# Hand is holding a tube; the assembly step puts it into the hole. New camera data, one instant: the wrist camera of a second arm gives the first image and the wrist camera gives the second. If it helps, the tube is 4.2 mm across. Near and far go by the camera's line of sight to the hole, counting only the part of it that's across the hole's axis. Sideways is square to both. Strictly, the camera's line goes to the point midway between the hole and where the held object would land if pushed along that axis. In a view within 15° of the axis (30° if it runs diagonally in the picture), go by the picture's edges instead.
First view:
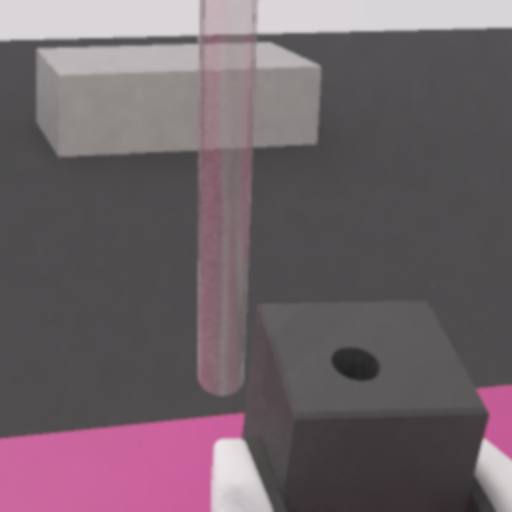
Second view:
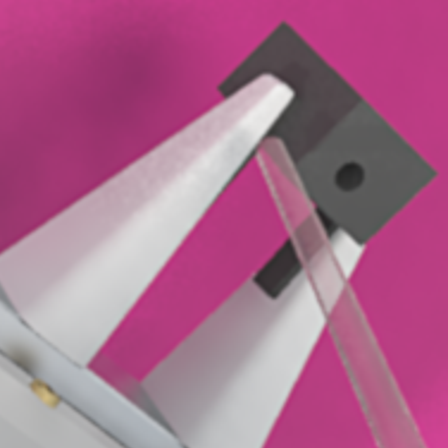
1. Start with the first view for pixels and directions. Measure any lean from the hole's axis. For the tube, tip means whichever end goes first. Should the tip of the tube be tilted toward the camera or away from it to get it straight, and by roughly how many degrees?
Toward the camera, 7°
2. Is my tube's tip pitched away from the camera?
Yes.
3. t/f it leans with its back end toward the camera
true
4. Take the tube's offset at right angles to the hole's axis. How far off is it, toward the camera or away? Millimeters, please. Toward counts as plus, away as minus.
+9.6 mm
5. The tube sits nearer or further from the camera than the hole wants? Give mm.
Nearer, 9.6 mm.
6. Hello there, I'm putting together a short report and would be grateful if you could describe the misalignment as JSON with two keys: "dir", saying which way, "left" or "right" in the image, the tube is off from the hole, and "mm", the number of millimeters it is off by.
{"dir": "left", "mm": 12.2}
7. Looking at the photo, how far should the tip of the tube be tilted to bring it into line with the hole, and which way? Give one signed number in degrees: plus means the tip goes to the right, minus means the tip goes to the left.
-3°
